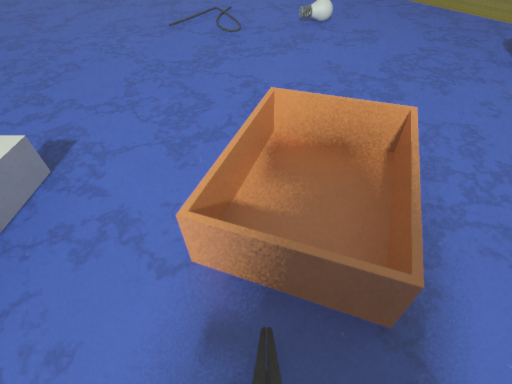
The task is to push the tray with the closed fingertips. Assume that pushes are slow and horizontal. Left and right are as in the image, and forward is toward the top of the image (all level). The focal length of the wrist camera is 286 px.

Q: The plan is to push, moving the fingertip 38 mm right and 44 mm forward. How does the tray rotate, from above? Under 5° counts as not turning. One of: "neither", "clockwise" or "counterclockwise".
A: counterclockwise
